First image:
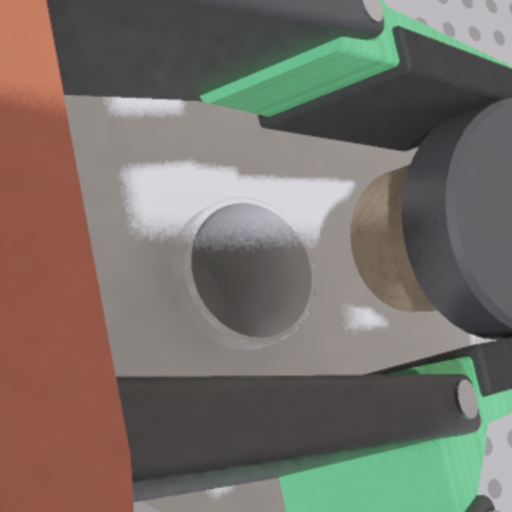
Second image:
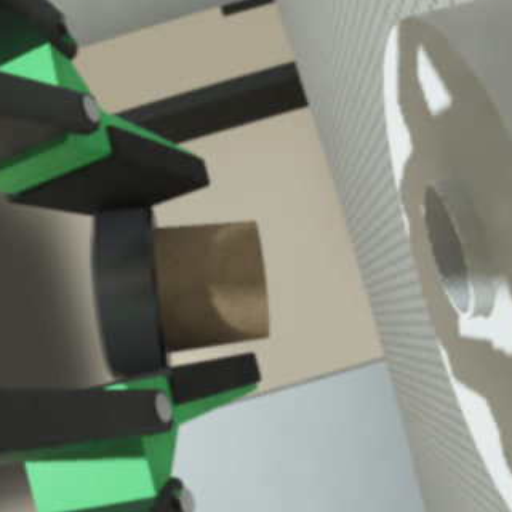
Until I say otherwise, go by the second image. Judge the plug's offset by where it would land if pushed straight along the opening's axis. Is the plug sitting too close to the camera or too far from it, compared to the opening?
Too far
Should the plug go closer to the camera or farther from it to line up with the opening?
Closer
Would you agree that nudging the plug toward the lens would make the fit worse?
No
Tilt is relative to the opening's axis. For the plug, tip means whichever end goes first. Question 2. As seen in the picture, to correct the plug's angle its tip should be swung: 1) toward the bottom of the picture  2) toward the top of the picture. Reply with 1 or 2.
2
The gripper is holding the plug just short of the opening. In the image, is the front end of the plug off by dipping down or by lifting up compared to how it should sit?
down
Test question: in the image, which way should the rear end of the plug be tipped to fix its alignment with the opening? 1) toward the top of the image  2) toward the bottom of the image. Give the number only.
2
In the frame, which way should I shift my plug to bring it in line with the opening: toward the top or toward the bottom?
bottom
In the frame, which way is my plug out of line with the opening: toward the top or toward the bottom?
top
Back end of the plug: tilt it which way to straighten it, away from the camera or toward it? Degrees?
Away from the camera, 4°
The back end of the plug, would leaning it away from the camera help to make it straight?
Yes
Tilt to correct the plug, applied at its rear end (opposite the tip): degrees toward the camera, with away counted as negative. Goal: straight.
-4°
